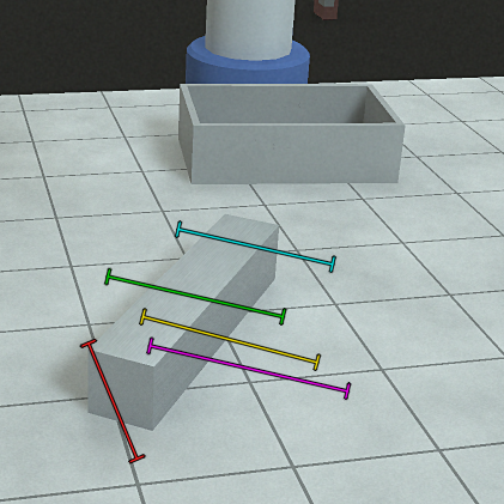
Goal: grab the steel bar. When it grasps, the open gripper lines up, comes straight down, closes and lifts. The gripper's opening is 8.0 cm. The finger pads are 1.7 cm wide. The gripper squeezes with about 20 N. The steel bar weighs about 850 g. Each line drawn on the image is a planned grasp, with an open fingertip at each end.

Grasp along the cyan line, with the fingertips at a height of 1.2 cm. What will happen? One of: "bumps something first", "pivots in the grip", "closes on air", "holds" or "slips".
pivots in the grip
